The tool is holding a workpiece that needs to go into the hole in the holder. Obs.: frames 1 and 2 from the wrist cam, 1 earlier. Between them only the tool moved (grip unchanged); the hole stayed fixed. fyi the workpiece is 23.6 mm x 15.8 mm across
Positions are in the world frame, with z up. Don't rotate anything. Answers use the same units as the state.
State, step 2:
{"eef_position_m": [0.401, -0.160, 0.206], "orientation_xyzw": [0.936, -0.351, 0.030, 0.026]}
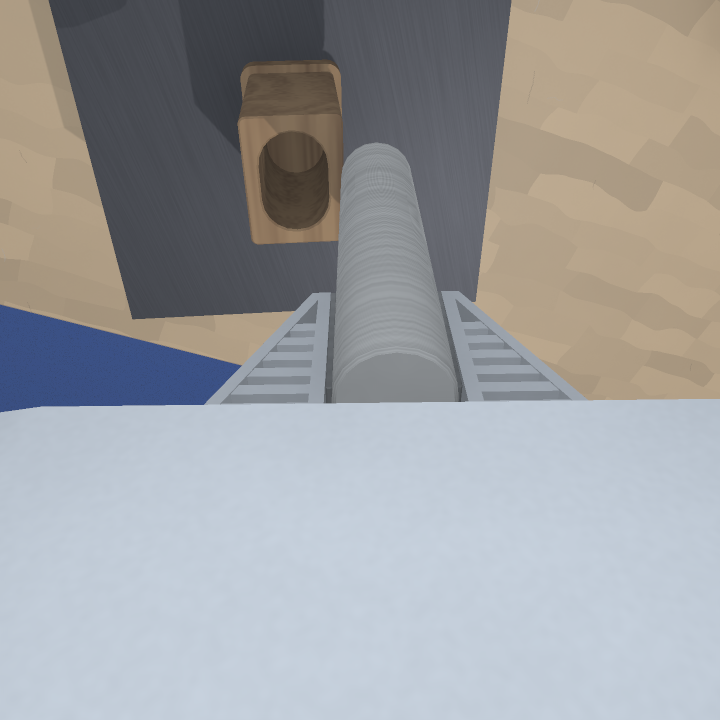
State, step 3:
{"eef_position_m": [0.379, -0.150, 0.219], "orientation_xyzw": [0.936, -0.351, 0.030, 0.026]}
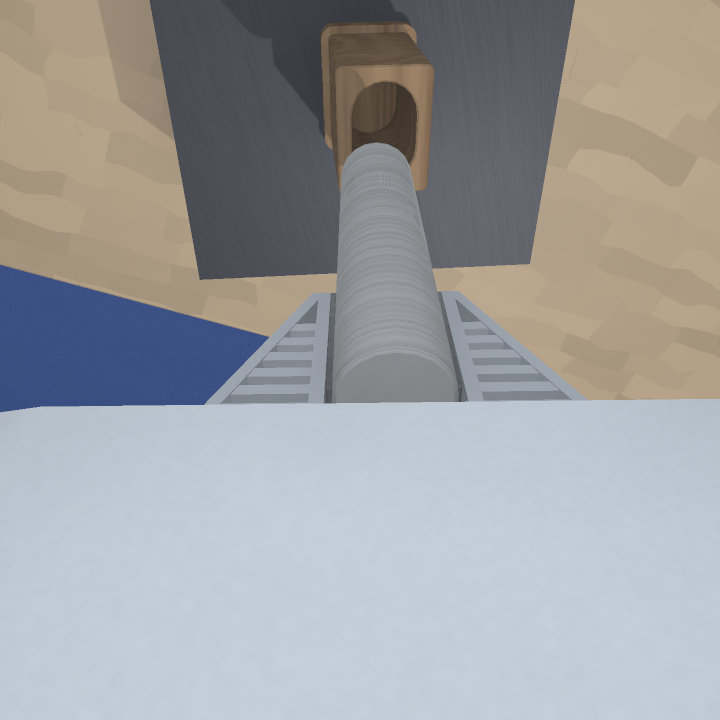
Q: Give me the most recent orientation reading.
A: [0.936, -0.351, 0.030, 0.026]
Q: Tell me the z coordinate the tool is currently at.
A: 0.219
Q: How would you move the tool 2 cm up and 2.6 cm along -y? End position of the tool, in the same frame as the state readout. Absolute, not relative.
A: [0.379, -0.176, 0.239]
